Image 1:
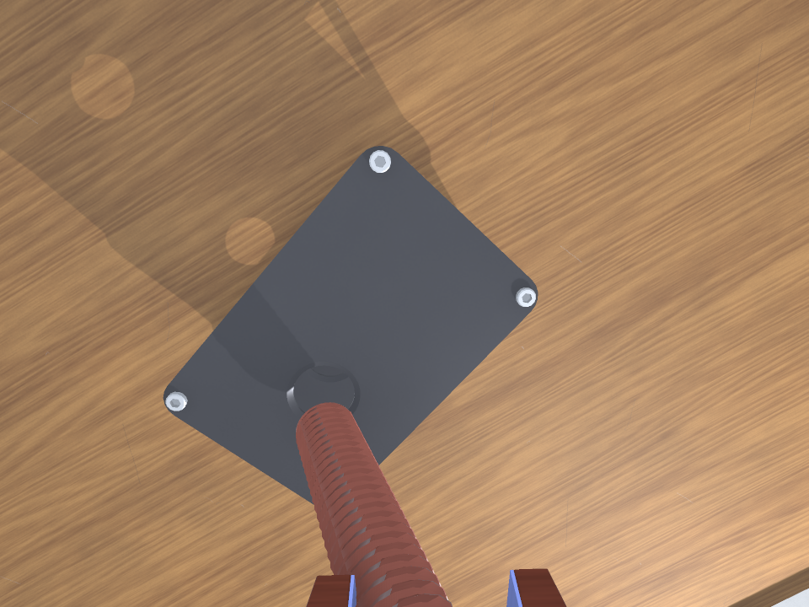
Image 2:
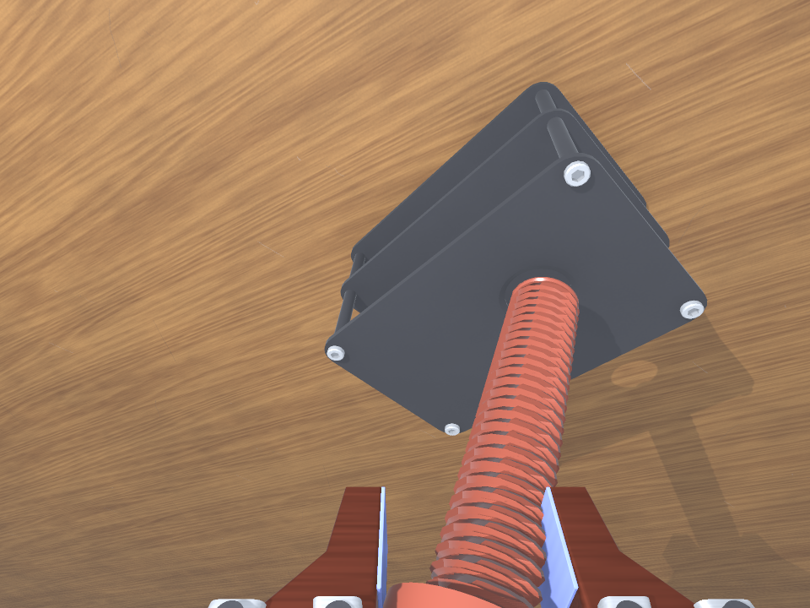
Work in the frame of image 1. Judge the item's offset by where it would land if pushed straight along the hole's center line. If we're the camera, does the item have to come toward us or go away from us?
toward us

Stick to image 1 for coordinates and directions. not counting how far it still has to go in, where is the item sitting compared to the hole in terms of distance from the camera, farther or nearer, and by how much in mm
farther, 6 mm

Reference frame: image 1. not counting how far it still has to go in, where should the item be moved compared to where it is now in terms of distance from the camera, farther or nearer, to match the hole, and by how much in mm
nearer, 6 mm

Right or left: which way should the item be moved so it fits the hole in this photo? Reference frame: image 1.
left

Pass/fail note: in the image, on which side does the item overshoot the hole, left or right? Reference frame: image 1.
Right

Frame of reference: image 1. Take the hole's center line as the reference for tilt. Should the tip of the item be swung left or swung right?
It should be swung right.

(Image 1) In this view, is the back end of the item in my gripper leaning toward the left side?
No

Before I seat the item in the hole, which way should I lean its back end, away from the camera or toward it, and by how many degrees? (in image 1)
Away from the camera, by 3.6 degrees.

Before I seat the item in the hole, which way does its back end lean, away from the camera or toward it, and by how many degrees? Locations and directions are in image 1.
Toward the camera, by 3.6 degrees.

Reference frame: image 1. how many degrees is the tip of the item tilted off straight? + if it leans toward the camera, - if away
-3.6°
